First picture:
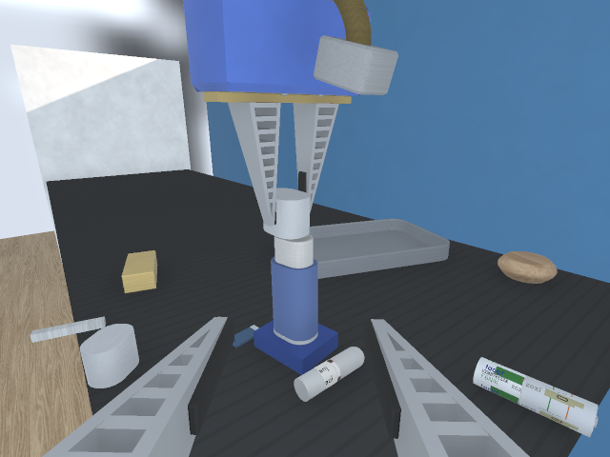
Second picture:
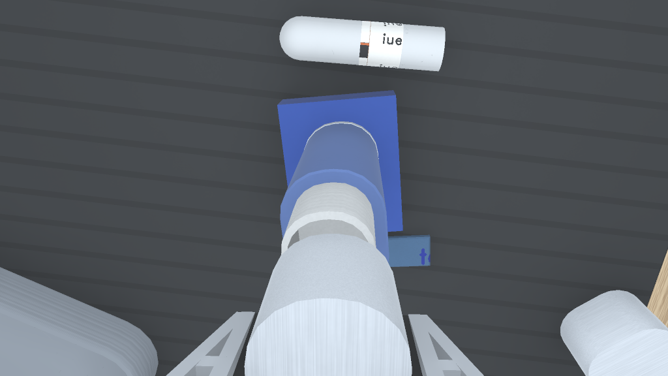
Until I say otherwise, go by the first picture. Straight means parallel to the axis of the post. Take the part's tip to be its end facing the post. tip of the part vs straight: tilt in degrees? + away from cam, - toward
+3.6°
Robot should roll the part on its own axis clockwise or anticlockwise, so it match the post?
anticlockwise
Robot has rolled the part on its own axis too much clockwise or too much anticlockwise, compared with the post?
clockwise
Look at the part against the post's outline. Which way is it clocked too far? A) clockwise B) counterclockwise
A
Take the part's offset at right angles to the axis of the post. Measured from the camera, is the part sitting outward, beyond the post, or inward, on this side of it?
Outward
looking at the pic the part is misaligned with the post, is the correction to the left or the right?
to the right
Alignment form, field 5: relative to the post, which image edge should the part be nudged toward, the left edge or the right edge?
Right edge
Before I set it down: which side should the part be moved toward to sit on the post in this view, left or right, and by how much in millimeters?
Right, 5.7 millimeters
